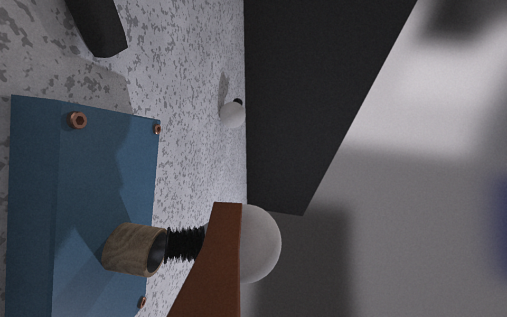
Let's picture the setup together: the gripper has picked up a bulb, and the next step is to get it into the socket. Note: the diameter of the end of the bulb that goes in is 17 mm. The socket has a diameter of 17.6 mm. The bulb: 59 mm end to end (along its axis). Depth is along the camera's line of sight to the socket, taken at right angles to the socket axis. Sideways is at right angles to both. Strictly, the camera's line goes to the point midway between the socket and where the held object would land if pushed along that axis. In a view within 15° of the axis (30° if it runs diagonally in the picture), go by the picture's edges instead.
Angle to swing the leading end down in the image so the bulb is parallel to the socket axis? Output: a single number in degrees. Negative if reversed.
-12
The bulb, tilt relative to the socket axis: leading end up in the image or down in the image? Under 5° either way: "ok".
down
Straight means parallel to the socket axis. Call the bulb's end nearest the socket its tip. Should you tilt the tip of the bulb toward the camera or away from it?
away
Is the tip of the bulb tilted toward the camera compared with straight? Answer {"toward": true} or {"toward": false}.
{"toward": true}
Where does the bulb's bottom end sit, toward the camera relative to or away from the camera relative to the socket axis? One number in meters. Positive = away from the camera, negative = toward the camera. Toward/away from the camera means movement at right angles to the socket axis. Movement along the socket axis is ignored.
-0.0021
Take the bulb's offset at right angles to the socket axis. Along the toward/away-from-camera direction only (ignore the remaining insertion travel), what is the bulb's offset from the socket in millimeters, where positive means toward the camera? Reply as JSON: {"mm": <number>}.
{"mm": 2.1}
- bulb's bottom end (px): [165, 245]
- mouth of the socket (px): [157, 251]
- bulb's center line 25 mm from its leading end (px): [218, 242]
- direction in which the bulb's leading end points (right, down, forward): [-0.93, -0.10, -0.35]
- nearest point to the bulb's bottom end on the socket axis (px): [164, 253]
